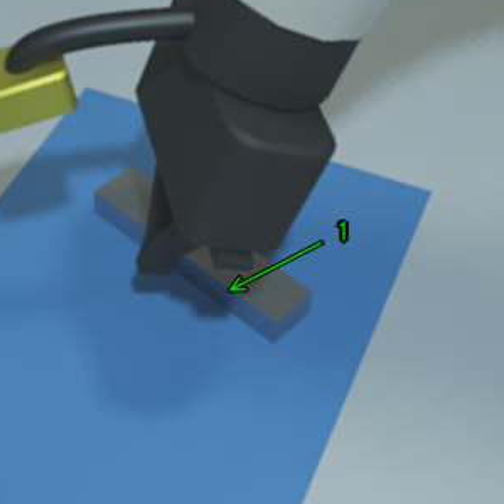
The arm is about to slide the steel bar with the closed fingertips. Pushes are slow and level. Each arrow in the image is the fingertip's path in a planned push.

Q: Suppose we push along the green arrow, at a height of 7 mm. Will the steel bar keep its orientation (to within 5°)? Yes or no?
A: No
